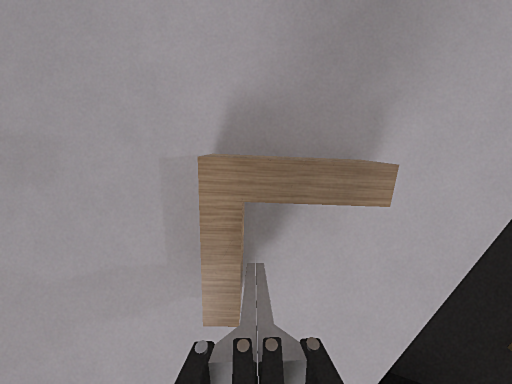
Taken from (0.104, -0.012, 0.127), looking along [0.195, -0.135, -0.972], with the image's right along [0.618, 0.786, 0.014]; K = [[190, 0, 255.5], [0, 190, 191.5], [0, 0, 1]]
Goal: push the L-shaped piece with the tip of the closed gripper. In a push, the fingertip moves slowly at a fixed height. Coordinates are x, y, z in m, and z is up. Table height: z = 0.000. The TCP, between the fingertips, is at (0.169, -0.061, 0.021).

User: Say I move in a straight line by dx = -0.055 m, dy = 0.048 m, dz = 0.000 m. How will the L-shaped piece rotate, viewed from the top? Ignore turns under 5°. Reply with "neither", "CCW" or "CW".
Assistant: neither
